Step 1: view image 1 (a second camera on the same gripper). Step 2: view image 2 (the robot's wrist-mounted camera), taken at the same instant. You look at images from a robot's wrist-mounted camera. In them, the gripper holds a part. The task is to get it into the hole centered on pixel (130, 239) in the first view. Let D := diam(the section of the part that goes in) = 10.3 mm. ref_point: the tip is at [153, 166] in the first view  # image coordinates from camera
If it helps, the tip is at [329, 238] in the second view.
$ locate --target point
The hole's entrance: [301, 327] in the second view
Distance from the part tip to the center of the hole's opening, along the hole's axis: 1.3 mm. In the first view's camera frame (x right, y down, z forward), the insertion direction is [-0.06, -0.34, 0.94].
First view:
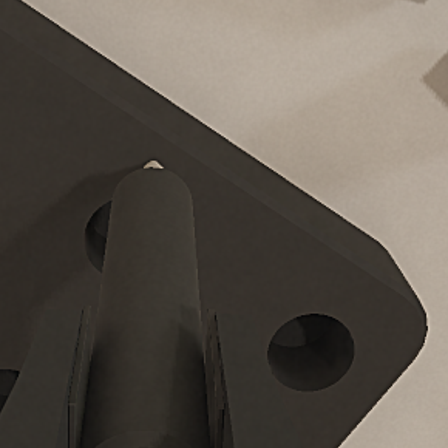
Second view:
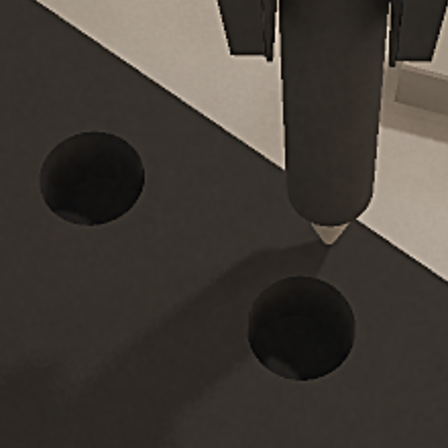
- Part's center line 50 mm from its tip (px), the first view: [149, 300]
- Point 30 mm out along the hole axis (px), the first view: [135, 321]
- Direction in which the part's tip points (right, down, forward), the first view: [-0.01, -0.34, 0.94]
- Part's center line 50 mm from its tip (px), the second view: [332, 70]
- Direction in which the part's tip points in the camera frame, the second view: [-0.01, 0.49, 0.87]
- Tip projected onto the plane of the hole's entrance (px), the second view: [328, 241]
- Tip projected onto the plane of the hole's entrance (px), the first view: [152, 164]
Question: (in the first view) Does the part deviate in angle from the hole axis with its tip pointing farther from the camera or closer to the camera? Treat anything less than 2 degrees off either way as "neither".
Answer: neither
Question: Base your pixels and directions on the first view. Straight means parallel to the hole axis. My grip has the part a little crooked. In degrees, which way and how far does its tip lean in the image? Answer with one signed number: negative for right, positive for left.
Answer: -3°
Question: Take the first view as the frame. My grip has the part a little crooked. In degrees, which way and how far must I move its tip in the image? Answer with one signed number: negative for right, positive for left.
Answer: 3°
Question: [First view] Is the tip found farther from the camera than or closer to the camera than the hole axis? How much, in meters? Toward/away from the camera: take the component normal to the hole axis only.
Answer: Closer, 0.0134 m
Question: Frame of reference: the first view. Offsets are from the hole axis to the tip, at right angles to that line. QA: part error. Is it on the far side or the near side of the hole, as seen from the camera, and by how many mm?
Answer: Near side, 13.4 mm
